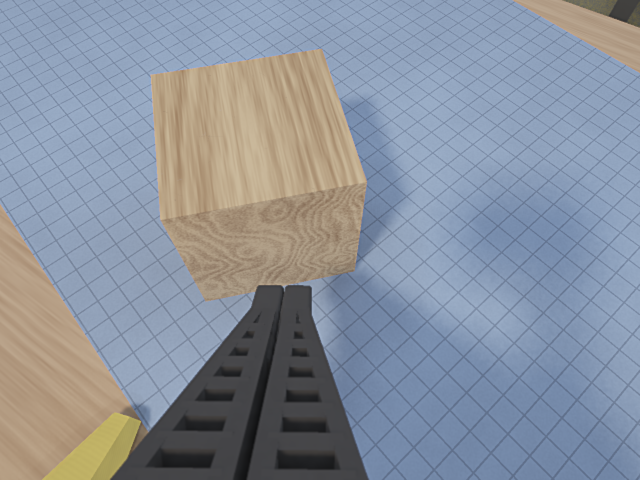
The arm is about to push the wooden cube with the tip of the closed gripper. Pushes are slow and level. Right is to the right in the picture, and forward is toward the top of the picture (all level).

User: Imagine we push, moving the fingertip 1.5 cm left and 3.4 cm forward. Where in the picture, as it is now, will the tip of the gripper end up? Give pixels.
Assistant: (237, 194)

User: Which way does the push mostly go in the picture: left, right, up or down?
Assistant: up

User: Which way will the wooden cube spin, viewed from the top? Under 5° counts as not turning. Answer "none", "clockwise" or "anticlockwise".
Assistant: clockwise

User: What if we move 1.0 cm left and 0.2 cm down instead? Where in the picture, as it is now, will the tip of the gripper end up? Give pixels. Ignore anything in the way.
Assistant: (249, 304)

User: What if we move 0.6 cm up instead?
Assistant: (282, 292)

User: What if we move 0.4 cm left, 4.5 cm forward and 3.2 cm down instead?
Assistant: (283, 220)
